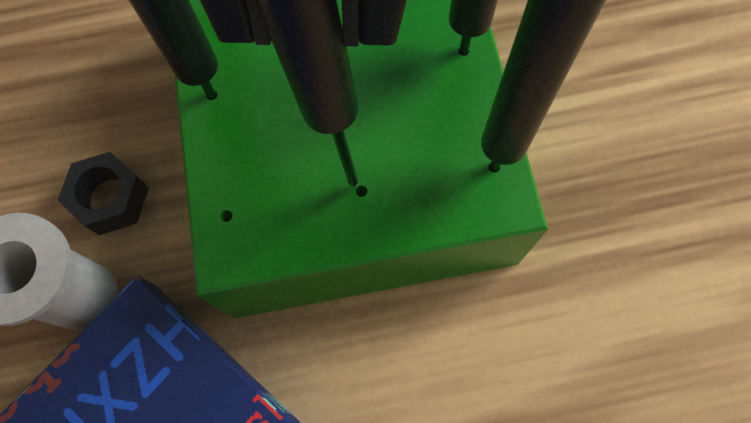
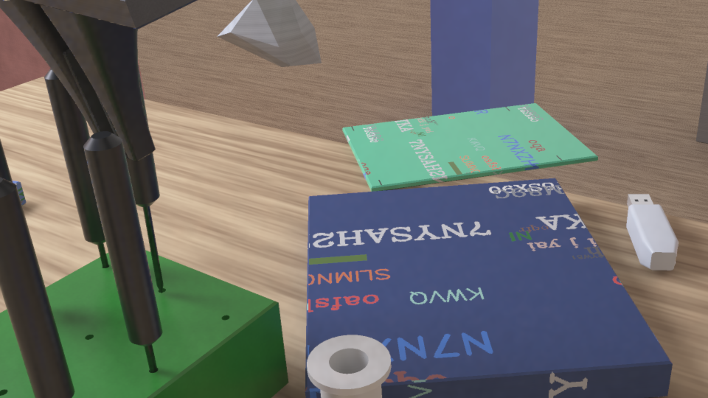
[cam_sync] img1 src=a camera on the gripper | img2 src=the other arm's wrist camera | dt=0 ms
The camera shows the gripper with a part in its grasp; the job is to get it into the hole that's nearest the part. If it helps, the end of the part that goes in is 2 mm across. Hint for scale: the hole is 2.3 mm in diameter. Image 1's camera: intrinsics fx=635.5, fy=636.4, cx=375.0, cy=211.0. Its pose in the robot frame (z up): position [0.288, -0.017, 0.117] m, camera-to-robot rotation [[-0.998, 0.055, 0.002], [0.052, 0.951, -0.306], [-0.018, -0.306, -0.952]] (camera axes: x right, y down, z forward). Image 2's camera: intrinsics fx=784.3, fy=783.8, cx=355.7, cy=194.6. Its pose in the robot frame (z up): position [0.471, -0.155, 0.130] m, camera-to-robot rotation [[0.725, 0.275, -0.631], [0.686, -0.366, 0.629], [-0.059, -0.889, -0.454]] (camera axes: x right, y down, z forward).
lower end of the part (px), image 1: (354, 186)
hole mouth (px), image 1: (361, 191)
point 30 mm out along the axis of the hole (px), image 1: (353, 122)
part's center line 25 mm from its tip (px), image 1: (337, 130)
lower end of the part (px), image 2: (161, 293)
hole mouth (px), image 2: (162, 290)
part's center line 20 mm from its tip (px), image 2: (151, 235)
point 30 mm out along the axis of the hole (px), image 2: (143, 200)
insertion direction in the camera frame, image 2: [0.06, 0.89, 0.45]
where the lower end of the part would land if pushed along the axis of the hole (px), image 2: (161, 293)
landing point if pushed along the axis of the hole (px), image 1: (354, 186)

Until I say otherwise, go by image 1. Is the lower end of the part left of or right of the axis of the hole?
left

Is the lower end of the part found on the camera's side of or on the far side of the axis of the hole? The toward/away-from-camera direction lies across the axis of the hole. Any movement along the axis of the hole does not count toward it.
far side

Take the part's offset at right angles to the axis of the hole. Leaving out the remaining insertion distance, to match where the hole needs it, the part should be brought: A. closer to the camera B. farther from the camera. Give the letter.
A

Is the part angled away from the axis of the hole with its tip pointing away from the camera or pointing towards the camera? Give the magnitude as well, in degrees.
towards, 0.6°
